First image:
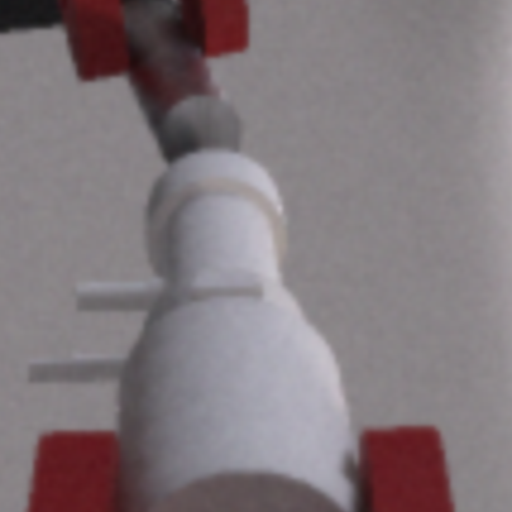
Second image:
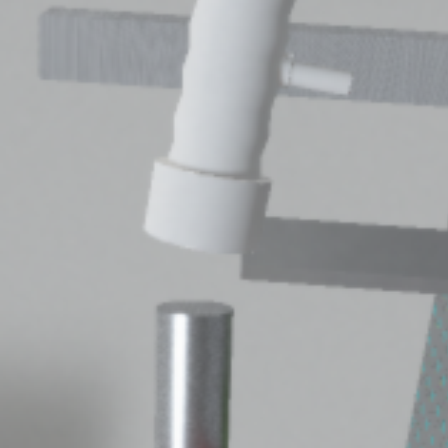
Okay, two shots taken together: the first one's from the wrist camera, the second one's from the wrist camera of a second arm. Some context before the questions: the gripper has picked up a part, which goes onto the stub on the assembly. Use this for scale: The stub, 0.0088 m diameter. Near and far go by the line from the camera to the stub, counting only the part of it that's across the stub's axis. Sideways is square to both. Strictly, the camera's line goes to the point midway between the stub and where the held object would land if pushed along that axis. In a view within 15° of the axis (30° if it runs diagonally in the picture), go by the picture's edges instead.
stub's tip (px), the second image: [194, 307]
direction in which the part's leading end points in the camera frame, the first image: [-0.02, -0.44, 0.90]
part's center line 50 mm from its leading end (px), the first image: [235, 462]
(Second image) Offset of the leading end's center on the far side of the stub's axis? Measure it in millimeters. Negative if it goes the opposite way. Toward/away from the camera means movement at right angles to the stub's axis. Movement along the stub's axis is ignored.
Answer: 5.4
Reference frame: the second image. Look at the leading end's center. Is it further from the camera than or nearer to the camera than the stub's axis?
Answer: further
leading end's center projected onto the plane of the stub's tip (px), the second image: [199, 298]
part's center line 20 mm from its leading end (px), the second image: [234, 58]
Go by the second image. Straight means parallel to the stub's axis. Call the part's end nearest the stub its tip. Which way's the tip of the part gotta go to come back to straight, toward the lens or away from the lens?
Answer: Toward
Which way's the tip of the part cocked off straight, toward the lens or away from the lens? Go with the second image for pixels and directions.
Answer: Away
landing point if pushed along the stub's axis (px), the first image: [200, 186]
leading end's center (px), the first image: [213, 212]
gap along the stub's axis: 6.9 mm
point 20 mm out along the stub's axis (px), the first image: [241, 214]
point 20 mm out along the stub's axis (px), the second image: [198, 123]
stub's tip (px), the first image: [200, 136]
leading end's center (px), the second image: [200, 239]
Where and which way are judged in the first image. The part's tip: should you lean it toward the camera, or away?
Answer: toward
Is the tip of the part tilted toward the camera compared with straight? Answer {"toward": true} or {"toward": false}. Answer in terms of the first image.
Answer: {"toward": false}
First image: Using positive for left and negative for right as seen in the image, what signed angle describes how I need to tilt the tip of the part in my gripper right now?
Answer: 8°
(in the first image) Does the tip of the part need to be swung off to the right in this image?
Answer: No.
